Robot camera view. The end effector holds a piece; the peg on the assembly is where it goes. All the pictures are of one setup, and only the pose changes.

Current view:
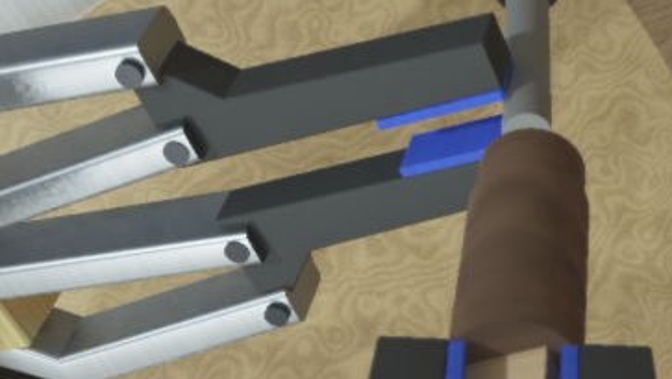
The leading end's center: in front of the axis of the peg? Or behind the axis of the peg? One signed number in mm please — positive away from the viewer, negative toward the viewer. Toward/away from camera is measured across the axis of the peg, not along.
-4.6
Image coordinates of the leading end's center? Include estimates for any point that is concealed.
[532, 171]
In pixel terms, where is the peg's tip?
[526, 135]

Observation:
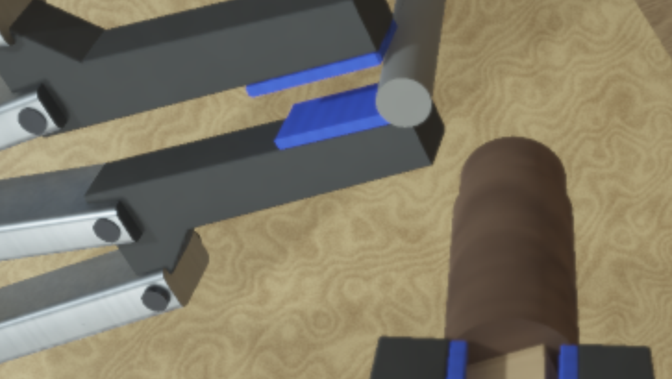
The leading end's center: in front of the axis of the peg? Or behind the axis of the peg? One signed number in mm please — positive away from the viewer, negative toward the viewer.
9.2
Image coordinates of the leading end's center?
[513, 180]
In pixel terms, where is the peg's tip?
[403, 103]

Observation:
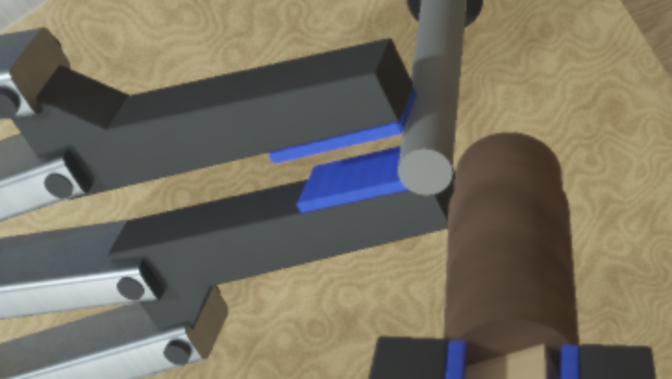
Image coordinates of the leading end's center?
[508, 176]
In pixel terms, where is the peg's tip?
[425, 172]

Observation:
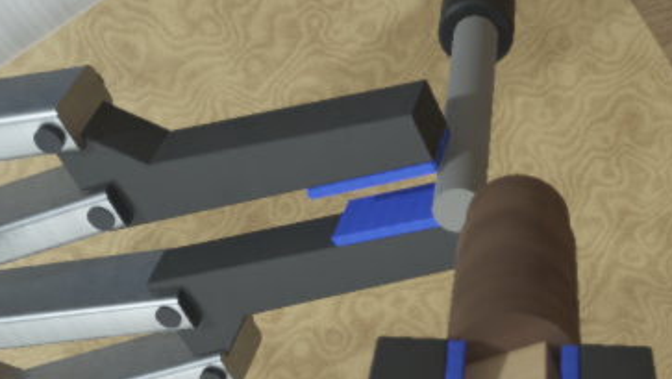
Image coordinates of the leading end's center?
[517, 221]
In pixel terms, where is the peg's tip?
[458, 210]

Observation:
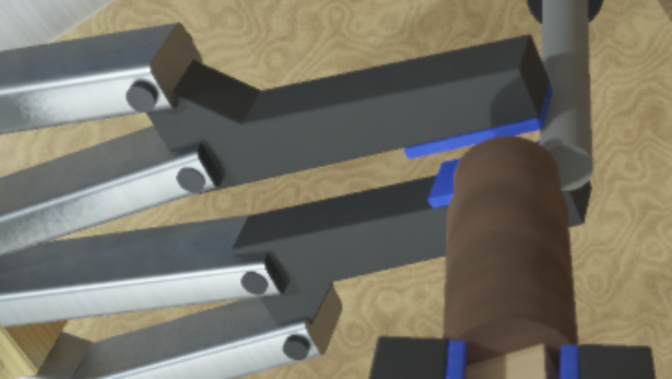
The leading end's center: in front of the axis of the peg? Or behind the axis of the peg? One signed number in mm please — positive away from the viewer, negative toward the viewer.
0.7
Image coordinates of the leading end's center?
[506, 180]
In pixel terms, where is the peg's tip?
[566, 167]

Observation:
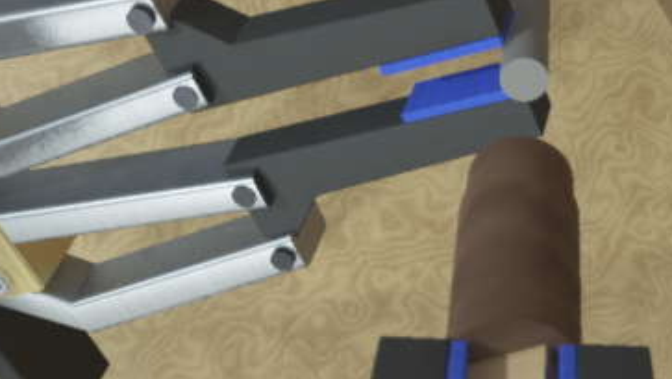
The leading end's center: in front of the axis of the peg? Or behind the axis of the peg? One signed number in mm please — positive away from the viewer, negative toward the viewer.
0.0
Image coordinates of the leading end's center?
[520, 180]
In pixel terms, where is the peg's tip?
[524, 79]

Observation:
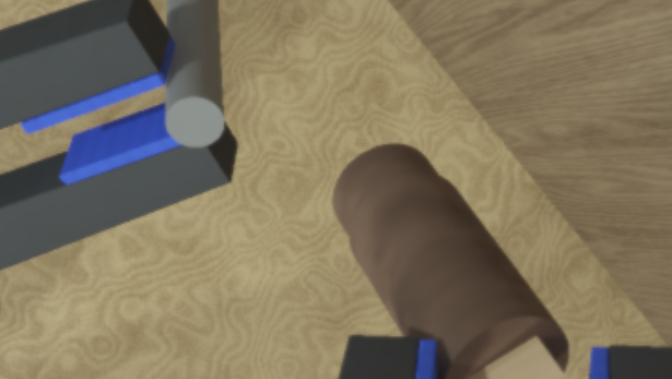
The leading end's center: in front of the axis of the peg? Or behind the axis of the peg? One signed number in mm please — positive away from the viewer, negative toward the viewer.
12.1
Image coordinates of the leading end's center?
[382, 189]
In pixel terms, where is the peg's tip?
[195, 122]

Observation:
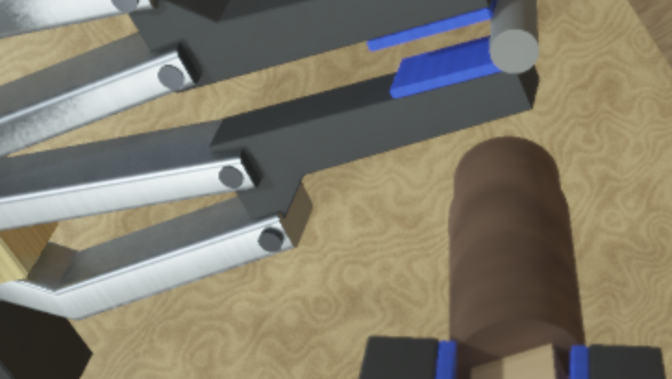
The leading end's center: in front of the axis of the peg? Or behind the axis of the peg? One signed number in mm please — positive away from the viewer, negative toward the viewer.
3.7
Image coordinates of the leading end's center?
[506, 180]
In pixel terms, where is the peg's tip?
[514, 51]
